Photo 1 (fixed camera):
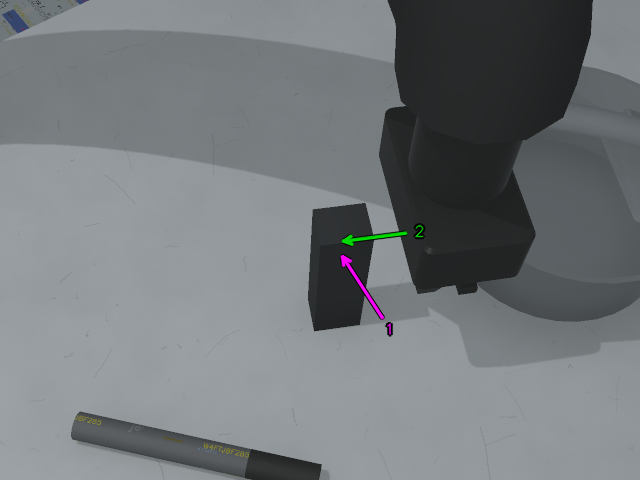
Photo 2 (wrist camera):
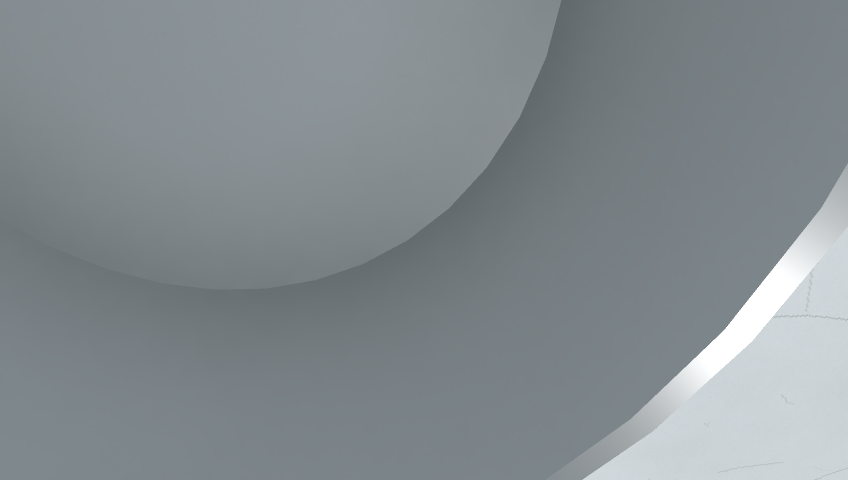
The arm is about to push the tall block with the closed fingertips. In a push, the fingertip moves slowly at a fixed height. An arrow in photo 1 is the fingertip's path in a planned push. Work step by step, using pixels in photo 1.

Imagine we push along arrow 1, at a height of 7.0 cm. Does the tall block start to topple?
Center of mass: [338, 271]
Path: [382, 317] to [342, 256]
The push is 7.0 cm up, and the edge of the base is 1.3 cm past the center of mass.
Tipping takes table friction over about 0.2, and most tables have more.
Answer: Yes.
